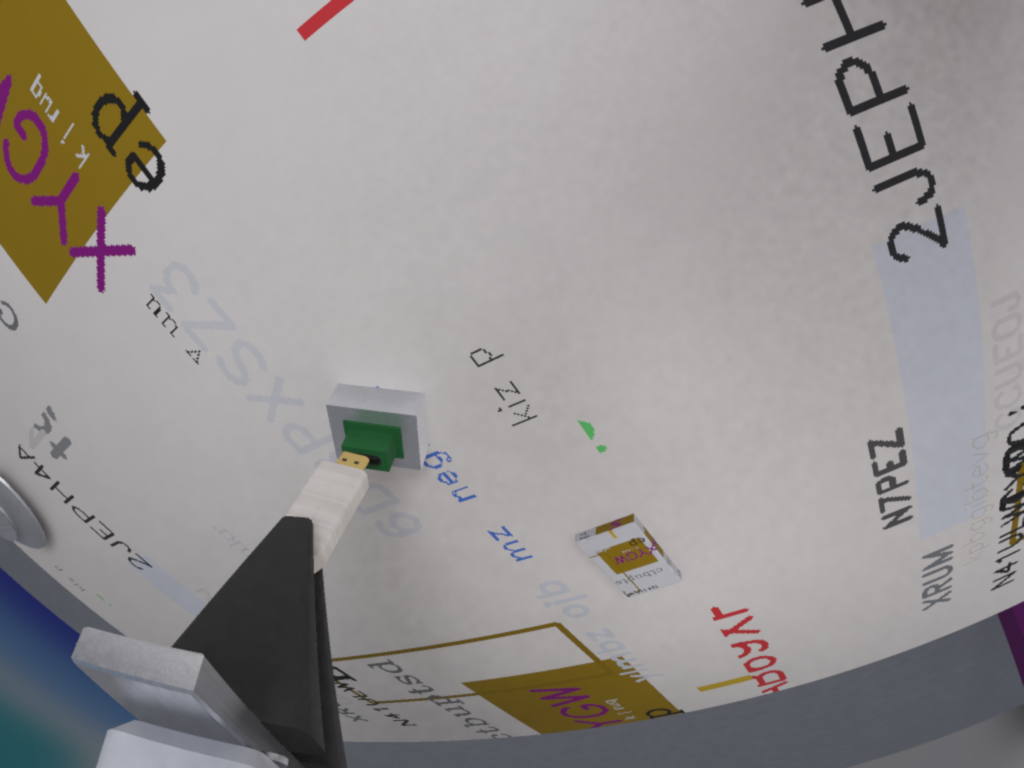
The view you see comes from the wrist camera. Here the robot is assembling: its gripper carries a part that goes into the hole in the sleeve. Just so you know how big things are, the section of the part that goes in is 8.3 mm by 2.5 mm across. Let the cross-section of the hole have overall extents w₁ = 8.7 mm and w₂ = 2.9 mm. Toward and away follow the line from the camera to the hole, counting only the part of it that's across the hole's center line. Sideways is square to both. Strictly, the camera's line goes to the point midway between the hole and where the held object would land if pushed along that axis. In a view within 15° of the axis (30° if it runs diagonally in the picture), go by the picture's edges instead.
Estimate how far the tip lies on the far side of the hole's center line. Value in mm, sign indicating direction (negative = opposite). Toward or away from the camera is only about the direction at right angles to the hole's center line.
-5
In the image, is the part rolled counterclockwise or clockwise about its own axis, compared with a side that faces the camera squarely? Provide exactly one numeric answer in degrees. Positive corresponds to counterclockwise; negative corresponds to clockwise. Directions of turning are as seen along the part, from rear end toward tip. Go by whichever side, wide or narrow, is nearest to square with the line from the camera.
30
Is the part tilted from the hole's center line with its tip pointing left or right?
Right
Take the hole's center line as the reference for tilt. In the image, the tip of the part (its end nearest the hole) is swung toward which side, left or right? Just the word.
right
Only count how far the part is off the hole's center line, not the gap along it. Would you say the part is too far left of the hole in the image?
Yes
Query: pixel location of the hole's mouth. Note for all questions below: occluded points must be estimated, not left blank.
(365, 459)
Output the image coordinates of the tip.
(356, 456)
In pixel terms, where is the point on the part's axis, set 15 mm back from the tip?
(332, 494)
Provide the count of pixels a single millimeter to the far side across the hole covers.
2.3
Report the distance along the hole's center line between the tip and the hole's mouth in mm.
5 mm
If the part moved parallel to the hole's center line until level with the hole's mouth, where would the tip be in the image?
(361, 445)
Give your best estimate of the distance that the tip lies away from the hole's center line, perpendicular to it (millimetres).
5 mm
